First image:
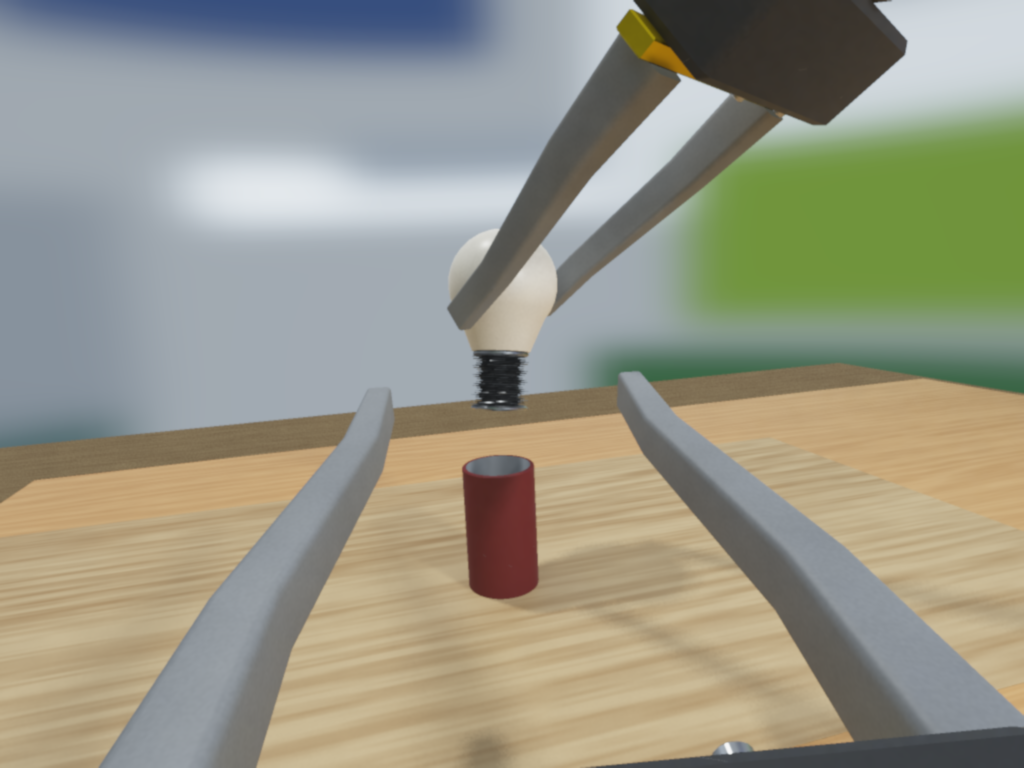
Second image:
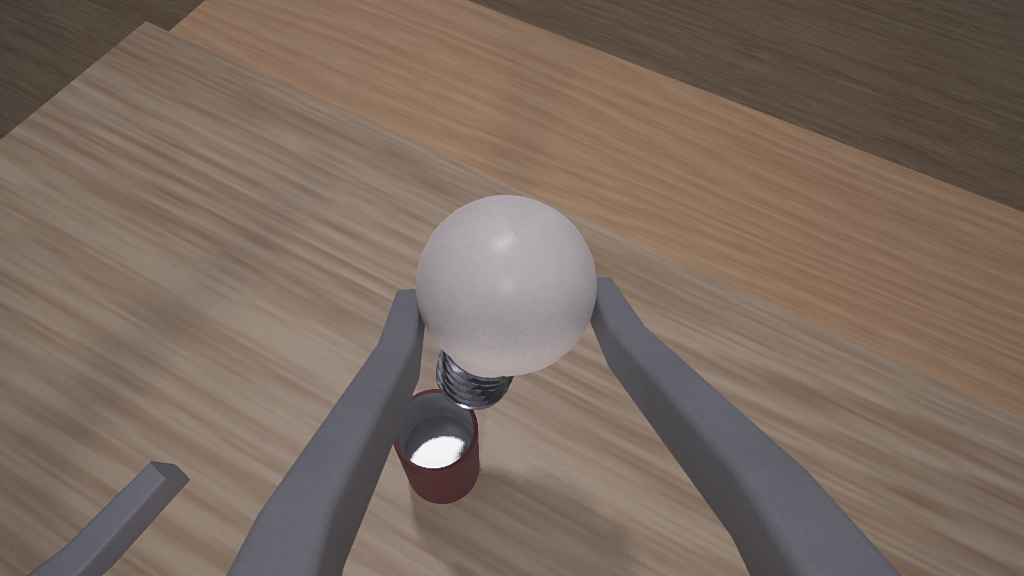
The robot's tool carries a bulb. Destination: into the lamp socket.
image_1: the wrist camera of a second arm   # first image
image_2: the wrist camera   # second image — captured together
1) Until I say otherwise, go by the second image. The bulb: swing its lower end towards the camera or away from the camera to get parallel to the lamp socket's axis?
Away
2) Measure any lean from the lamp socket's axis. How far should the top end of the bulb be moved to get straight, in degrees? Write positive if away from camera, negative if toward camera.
-3.1°
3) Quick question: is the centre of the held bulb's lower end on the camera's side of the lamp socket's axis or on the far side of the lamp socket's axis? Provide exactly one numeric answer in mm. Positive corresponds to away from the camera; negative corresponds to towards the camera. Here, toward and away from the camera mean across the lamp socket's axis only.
10
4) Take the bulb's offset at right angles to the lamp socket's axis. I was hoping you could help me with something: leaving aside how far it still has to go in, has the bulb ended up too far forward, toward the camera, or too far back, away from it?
back
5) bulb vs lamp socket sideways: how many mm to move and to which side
15 mm, left
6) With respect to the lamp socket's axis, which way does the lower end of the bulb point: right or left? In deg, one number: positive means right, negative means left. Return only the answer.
-11.0
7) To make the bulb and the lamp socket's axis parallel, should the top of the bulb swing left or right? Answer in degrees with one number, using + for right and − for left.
-11.0
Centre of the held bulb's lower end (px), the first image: [499, 409]
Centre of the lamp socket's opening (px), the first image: [498, 465]
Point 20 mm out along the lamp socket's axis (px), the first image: [495, 419]
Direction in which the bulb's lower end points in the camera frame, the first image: [-0.03, 1.00, 0.00]
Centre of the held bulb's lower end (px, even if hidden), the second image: [472, 376]
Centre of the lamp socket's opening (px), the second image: [435, 429]
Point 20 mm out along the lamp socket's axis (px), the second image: [430, 411]
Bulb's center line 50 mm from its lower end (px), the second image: [502, 297]
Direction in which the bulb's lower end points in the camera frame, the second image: [-0.21, 0.55, 0.81]
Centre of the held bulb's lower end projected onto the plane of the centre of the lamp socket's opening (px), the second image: [473, 396]
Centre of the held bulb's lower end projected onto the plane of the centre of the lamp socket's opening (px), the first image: [501, 452]
